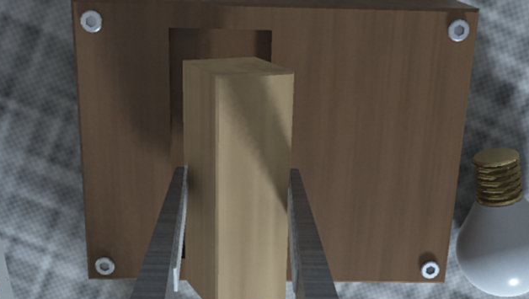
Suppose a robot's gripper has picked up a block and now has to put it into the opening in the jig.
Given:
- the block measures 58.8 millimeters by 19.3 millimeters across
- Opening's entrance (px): (219, 150)
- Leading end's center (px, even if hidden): (218, 171)
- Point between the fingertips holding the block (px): (237, 176)
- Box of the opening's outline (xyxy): [168, 27, 272, 259]
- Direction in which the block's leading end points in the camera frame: [-0.43, -0.32, 0.84]
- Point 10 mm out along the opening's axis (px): (218, 161)
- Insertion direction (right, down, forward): [-0.03, -0.36, 0.93]
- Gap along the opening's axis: 13.6 mm
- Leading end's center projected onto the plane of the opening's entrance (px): (219, 155)
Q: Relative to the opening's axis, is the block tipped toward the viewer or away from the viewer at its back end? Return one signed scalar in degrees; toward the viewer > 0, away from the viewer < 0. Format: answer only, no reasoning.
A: 3
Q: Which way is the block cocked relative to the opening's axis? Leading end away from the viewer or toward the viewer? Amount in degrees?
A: Away, 3°
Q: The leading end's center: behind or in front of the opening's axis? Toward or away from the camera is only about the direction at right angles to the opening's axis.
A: Behind
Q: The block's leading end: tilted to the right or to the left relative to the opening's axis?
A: Left
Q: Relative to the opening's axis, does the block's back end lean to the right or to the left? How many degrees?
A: Right, 24°
